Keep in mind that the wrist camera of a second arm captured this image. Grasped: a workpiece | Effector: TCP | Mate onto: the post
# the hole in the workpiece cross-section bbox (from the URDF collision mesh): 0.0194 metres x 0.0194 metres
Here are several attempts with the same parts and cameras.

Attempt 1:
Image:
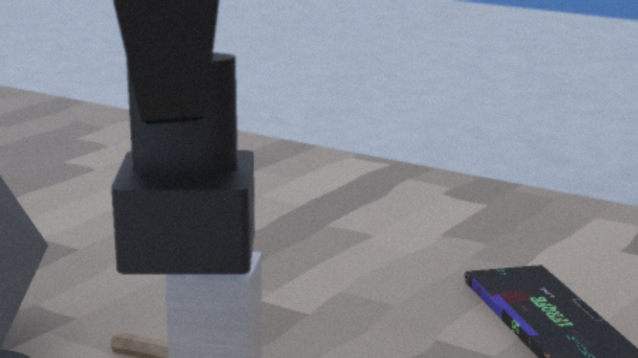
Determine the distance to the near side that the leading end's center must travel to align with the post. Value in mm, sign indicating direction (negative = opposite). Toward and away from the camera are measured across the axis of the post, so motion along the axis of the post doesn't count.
-6.6
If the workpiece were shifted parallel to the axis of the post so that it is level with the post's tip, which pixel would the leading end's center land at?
(189, 276)

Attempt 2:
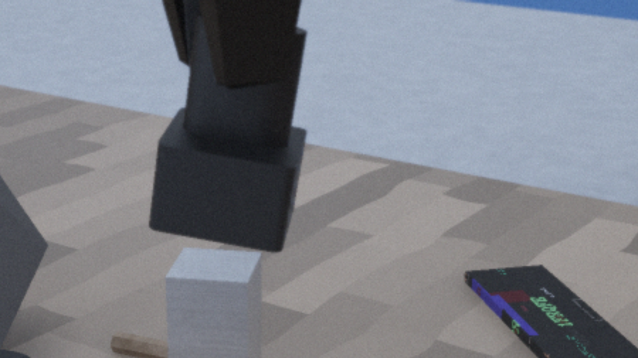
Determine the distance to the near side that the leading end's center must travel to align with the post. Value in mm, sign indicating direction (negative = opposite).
-7.8
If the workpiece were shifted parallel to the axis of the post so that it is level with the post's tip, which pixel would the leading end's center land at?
(224, 277)

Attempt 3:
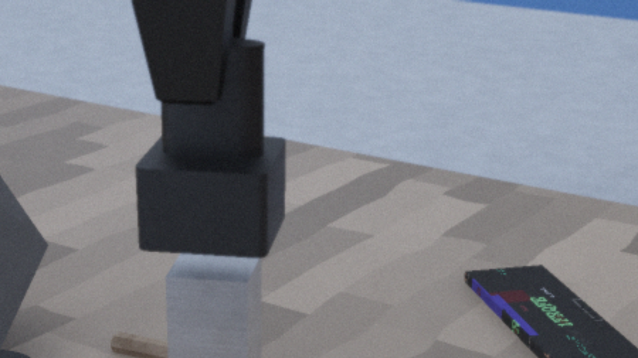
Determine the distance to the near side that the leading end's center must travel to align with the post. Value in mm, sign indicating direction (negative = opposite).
0.0
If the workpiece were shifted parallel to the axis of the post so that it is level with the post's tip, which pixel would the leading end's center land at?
(214, 264)

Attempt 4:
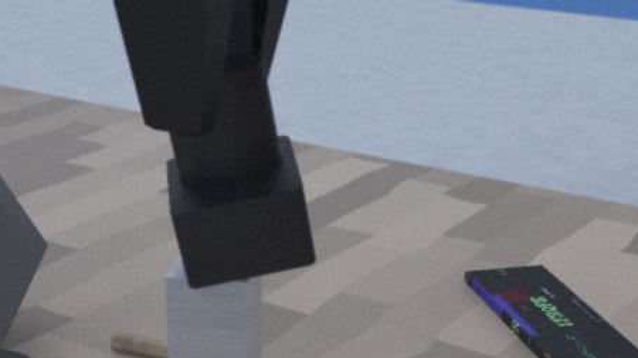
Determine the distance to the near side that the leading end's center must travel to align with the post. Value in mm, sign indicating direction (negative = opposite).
-0.7
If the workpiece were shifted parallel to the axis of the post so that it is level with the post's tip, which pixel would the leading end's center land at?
(247, 265)

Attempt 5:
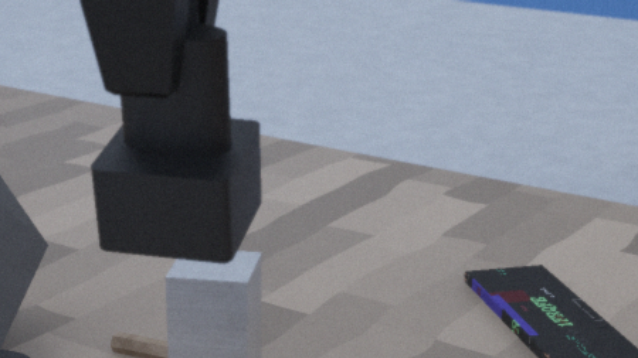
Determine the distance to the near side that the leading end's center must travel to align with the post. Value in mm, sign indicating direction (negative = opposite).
-13.7
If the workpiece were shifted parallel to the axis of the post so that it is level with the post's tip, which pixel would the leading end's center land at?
(184, 288)

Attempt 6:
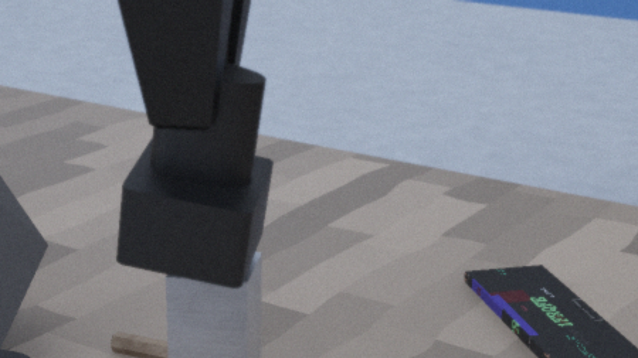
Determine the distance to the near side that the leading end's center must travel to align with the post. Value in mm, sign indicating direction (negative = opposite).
1.1
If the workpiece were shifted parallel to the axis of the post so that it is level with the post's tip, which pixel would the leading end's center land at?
(192, 263)

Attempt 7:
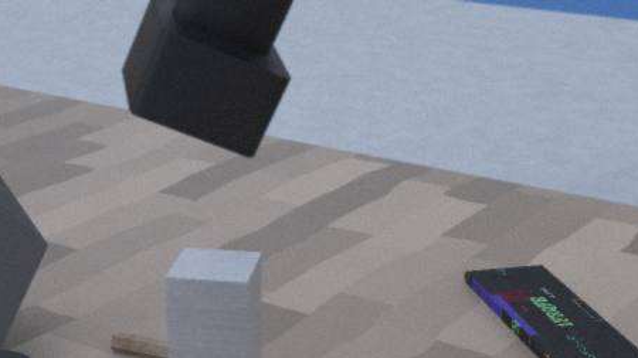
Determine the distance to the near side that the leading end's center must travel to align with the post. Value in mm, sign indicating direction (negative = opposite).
1.1
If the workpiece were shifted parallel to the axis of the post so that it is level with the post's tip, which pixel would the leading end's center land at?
(189, 263)
